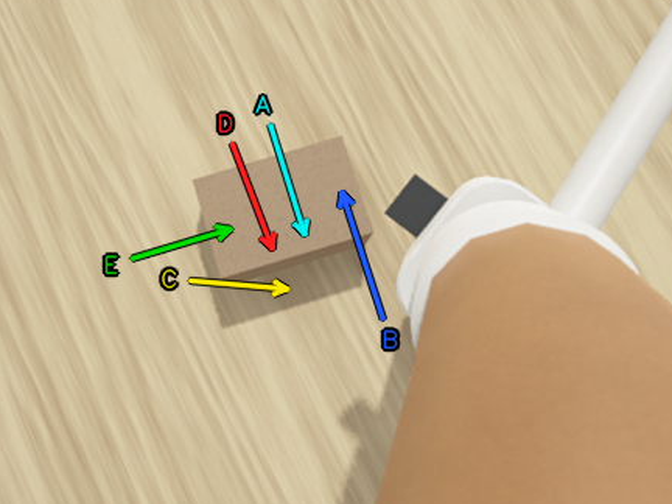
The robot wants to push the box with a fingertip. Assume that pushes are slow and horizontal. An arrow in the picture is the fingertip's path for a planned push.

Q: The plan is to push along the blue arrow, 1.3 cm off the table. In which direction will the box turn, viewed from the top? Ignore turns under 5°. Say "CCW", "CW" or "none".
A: CCW

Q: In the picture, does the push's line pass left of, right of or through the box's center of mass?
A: Right of it

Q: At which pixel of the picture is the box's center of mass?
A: (283, 213)
